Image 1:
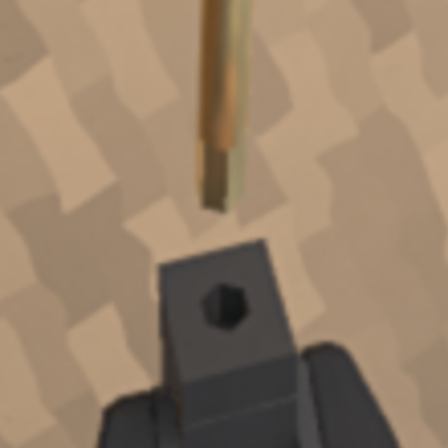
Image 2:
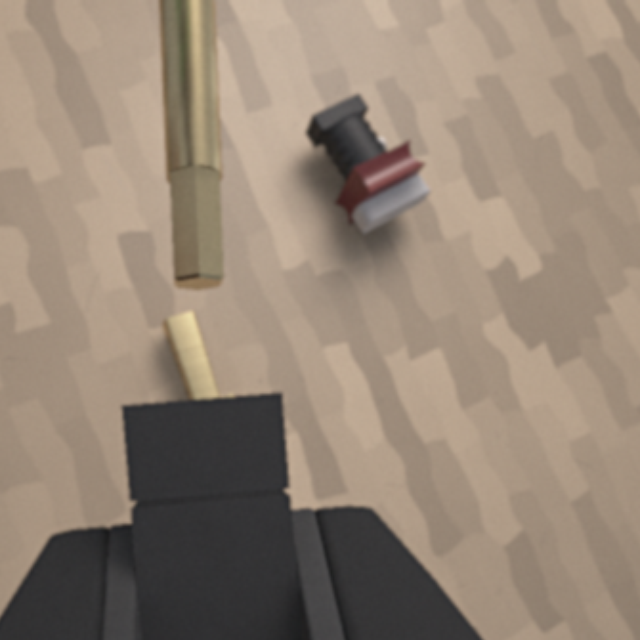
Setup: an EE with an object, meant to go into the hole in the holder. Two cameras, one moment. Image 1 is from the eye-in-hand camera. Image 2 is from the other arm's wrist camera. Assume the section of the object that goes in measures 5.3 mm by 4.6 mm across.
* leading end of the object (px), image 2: [198, 284]
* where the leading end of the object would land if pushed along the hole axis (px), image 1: [220, 264]
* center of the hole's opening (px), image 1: [225, 306]
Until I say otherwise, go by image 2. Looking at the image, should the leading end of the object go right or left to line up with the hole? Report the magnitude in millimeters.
left, 1 mm
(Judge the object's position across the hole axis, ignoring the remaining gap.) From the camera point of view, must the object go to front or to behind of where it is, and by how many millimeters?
To front, 5 mm
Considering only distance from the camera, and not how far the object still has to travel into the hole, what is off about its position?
It is too far from the camera
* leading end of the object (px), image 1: [219, 194]
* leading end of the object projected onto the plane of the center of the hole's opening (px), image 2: [208, 406]
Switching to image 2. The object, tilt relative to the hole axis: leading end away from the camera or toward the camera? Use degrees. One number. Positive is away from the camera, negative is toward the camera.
-1
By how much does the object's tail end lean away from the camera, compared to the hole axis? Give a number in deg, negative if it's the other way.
1
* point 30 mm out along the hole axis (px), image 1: [222, 112]
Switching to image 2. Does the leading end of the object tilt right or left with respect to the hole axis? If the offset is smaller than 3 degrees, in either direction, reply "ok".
ok
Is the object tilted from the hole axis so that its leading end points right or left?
left
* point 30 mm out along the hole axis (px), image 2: [173, 56]
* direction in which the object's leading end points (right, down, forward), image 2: [0.04, 1.00, 0.00]
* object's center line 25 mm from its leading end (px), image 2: [187, 18]
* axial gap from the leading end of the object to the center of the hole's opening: 11 mm
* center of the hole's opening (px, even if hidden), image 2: [202, 403]
